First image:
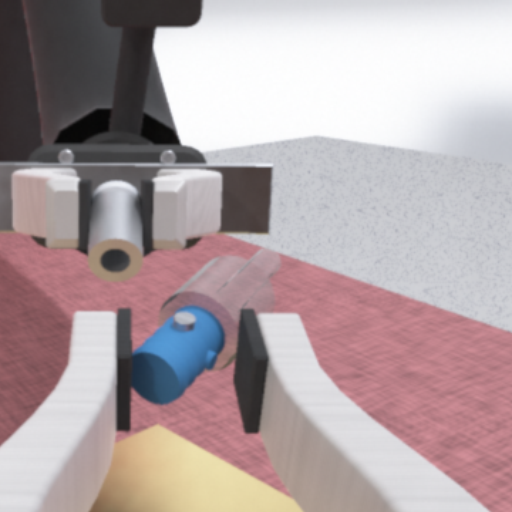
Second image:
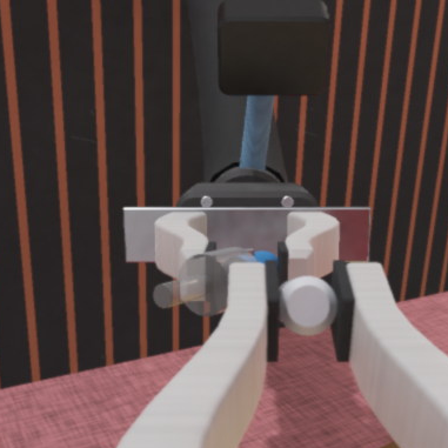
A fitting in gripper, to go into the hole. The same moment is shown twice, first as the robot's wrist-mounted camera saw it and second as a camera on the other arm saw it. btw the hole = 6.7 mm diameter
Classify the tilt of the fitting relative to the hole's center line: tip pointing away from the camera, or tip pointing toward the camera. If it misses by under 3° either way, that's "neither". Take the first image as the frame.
away
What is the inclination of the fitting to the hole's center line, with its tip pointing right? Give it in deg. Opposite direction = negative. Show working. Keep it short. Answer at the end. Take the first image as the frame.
Tip at (268, 260)
50 mm back along its center line: (154, 376)
If it were straight, that would be at (307, 446)
The difference has a component of 145.8 px left
At about 5.99 px/mm, that's 145.8 / 5.99 = 24.3 mm
Its rear end leans asin(24.3 / 50) = 29° that way, so its tip points right
Answer: 29
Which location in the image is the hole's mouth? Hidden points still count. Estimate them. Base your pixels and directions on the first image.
(115, 260)
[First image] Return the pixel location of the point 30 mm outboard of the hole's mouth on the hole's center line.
(113, 359)
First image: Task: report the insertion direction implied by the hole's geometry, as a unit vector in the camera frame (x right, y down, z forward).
[0.02, -0.70, 0.71]
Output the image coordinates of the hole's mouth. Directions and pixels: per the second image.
(298, 303)
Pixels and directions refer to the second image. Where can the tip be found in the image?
(162, 296)
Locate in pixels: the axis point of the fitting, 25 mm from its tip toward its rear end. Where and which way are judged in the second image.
(219, 280)
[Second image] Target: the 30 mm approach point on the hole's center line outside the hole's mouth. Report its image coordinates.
(290, 301)
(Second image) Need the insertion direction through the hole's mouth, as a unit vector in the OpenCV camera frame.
[0.00, -0.01, -1.00]
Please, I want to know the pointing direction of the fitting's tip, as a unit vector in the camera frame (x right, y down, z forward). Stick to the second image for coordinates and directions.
[-0.52, 0.15, -0.84]
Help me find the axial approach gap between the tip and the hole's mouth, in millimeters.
1.7 mm
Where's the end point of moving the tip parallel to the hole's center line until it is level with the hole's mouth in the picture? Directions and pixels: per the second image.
(161, 296)
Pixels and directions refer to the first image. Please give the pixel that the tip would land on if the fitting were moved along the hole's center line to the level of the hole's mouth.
(267, 255)
